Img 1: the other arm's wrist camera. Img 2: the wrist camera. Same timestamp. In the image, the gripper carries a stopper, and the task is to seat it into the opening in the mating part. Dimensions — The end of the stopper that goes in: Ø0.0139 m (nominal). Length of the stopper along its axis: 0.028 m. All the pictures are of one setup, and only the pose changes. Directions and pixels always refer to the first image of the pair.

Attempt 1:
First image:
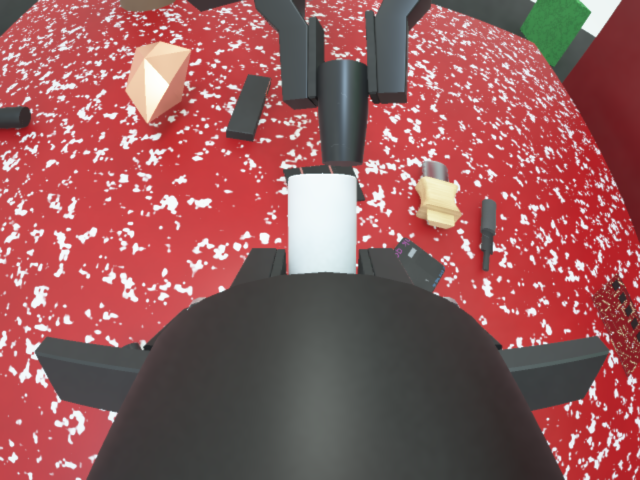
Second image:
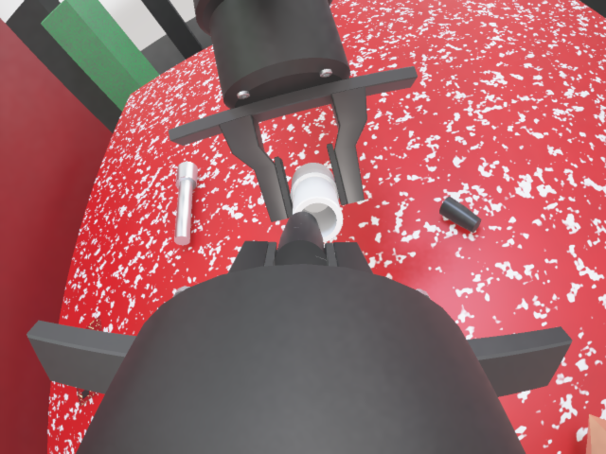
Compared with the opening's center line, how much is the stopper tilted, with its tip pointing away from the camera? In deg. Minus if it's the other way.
+1

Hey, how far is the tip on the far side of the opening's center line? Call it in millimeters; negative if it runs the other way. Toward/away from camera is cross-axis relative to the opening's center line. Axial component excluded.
-0.9

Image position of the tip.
(342, 163)

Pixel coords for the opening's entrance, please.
(322, 177)

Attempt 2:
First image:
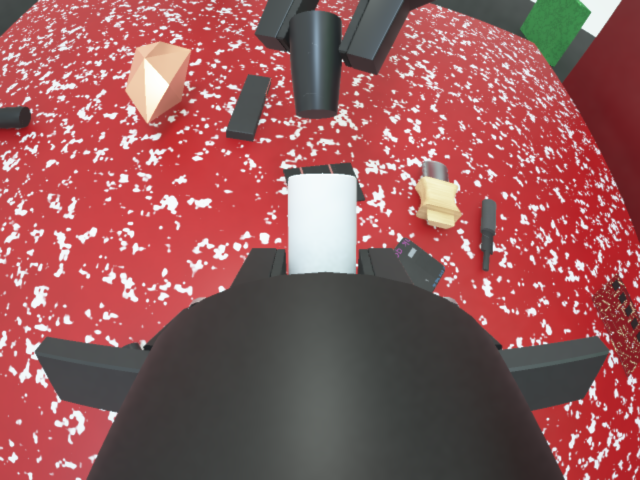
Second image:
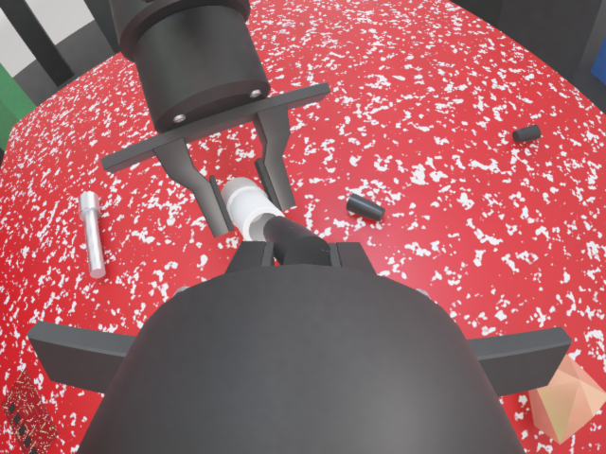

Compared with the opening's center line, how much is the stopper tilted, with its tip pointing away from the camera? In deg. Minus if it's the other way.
+3

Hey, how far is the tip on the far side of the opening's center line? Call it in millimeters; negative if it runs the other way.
-5.4

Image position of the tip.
(316, 114)

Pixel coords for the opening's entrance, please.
(322, 177)

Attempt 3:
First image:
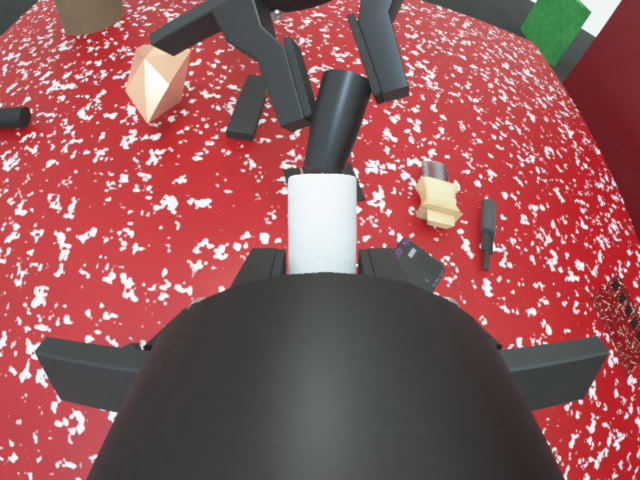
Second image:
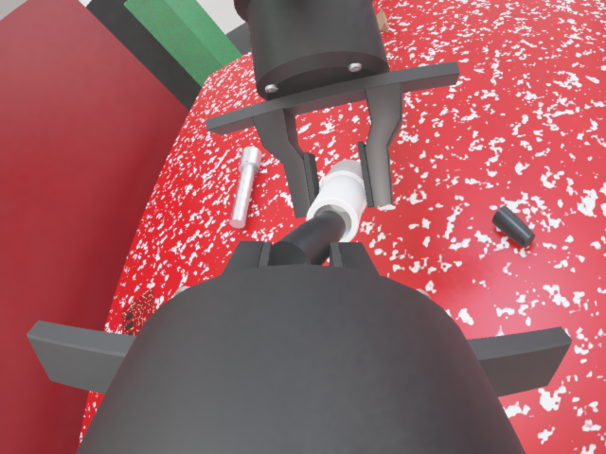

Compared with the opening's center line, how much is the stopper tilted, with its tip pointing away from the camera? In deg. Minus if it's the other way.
+2

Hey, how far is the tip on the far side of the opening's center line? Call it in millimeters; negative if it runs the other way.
0.0

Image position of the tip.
(322, 171)

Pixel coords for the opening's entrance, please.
(322, 177)

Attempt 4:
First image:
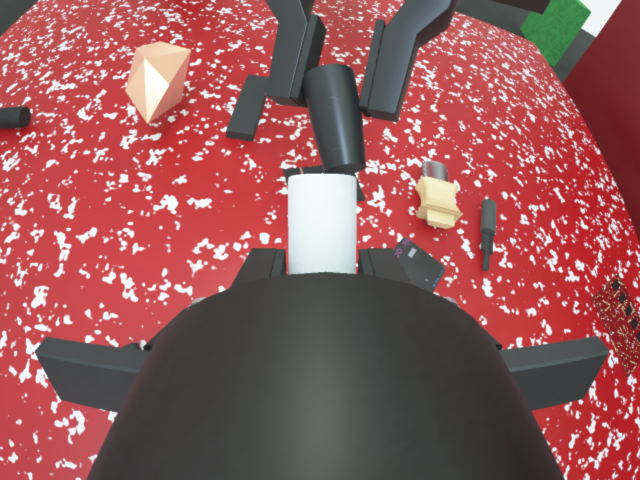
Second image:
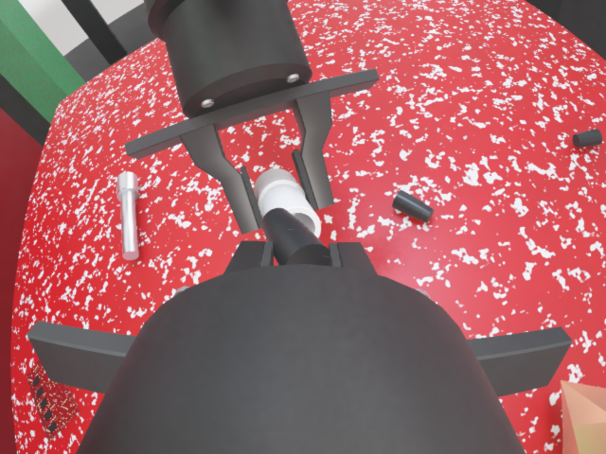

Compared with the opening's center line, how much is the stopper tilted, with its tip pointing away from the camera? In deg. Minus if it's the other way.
-8

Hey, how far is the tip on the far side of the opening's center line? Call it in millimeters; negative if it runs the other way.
-6.2

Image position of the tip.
(345, 169)

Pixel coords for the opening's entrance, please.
(322, 177)
